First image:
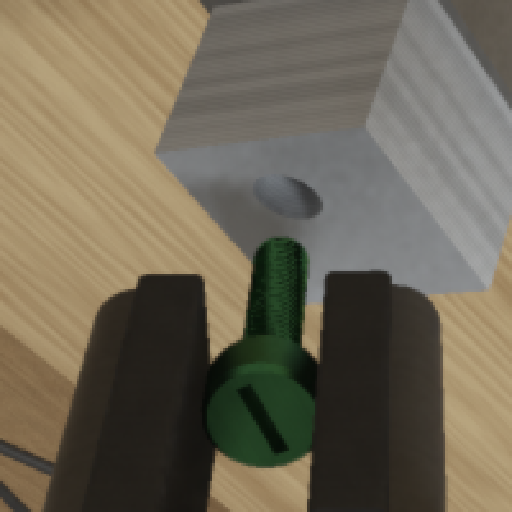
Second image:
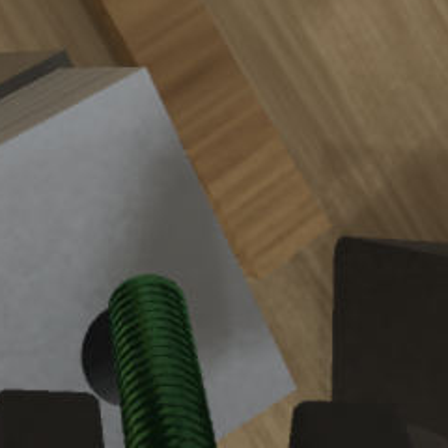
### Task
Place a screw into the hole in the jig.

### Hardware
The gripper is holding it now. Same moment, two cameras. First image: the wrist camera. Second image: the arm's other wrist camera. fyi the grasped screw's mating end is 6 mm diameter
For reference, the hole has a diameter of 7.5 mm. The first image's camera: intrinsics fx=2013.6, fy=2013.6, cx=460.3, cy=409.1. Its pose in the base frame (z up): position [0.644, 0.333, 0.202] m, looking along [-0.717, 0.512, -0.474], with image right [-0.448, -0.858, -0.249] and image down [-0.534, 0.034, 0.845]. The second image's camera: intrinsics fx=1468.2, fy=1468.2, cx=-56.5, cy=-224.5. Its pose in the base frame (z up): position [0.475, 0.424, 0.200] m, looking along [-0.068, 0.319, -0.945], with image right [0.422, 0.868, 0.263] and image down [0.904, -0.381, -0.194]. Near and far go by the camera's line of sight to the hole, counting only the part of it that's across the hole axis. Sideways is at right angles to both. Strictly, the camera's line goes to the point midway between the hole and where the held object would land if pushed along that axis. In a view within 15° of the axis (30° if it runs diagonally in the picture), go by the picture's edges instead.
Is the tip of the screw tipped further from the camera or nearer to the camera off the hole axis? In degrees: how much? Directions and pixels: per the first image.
Further, 32°
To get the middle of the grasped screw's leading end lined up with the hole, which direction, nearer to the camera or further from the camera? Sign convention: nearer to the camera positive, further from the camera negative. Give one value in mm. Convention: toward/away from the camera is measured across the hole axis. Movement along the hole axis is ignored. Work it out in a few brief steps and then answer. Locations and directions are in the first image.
The first image: tip at (281, 260), hole at (287, 197)
The second image: tip at (146, 306), hole at (127, 354)
Let g be the gap along the axis, d the offset away from the first image's camera, and s the offset to the right in the first image
s ≈ 1.6 mm
In the first image it looks 6.4 mm out along the axis: 0.84 g + 0.54 d = 6.4
In the second image it looks -3.7 mm across the axis (down is positive): -0.99 d + 0.14 s = -3.7
Solving: g = 5.1 mm, d = 4.0 mm
=> 4.0
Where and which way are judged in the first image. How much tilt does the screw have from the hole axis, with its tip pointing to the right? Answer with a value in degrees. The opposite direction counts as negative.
-6
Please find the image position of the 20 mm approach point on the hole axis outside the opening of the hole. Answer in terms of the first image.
(229, 356)
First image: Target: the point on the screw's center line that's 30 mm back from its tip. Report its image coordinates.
(264, 409)
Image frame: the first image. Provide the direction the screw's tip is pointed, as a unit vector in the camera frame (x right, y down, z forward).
[-0.02, -0.52, 0.85]
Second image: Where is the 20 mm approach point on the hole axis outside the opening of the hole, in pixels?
(246, 410)
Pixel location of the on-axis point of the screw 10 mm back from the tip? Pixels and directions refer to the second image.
(162, 401)
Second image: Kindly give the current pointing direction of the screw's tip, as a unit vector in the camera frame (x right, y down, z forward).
[0.02, -0.30, 0.95]
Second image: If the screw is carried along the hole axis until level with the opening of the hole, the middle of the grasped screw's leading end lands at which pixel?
(121, 296)
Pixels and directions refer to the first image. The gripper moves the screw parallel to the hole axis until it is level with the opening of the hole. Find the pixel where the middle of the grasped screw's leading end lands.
(295, 221)
